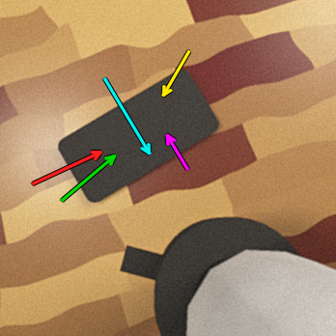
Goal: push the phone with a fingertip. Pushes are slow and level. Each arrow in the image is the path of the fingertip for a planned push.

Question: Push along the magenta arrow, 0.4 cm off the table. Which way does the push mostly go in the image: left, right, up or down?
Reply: up

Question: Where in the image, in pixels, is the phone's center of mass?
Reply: (139, 135)

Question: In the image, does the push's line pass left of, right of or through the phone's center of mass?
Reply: Right of it

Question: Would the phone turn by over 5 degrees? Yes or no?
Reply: Yes
